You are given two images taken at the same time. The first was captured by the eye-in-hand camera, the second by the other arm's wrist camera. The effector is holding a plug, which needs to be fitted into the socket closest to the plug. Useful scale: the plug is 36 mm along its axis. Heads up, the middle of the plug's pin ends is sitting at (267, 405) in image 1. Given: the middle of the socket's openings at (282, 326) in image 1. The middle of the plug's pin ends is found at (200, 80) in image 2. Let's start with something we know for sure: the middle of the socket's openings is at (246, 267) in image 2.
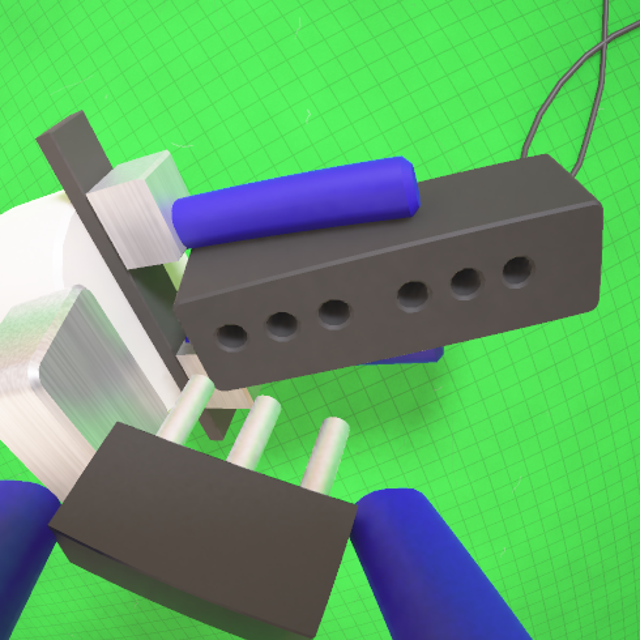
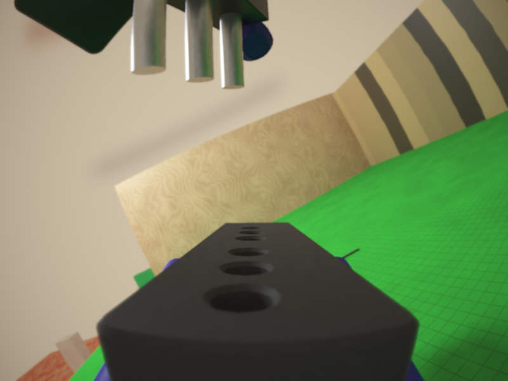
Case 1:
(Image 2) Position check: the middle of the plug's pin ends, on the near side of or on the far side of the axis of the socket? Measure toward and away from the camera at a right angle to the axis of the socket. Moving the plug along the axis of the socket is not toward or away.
Far side
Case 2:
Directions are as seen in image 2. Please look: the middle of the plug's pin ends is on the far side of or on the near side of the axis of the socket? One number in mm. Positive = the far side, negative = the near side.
1.8
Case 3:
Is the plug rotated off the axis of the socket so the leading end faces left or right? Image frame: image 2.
Right
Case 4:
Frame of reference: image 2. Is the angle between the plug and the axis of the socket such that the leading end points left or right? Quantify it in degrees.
4 deg right
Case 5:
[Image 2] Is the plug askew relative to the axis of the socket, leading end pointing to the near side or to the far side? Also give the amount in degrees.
16 deg to the far side
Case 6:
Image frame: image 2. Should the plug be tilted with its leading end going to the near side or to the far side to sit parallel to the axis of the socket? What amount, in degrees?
16 deg to the near side
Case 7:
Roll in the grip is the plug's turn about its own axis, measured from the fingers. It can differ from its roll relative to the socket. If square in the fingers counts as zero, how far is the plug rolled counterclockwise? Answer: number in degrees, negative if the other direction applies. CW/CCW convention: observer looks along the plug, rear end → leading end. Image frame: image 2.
1
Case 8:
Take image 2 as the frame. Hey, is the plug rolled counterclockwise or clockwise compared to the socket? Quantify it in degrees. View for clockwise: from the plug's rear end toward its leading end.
23 deg clockwise
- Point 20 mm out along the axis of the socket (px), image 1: (279, 391)
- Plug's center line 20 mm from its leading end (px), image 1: (222, 503)
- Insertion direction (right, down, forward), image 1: [0.15, -0.64, 0.75]
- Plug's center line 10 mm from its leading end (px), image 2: (198, 27)
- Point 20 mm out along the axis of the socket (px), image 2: (244, 137)
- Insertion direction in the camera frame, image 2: [0.01, 1.00, -0.03]
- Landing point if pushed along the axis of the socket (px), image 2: (198, 265)
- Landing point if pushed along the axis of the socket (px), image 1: (274, 299)
